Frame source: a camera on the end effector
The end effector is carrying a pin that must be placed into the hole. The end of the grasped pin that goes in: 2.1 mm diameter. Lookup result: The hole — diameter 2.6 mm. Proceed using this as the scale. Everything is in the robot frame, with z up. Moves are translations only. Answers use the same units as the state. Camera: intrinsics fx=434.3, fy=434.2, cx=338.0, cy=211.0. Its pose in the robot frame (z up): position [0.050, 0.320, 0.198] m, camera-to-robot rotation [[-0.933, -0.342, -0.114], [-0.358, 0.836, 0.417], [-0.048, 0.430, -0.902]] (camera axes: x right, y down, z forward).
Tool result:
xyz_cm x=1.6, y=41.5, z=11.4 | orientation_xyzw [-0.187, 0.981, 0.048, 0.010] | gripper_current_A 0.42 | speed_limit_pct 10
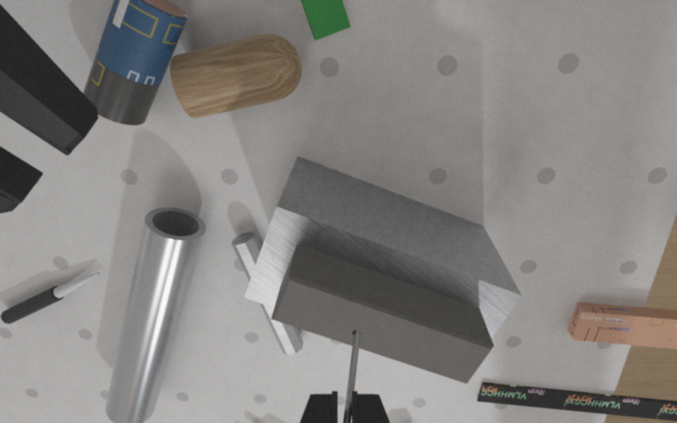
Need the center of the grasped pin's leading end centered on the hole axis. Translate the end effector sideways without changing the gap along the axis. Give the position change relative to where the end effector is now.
x=-0.3, y=0.9, z=0.0

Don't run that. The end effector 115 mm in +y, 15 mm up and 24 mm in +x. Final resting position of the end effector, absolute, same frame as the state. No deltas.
x=4.0, y=53.0, z=12.9
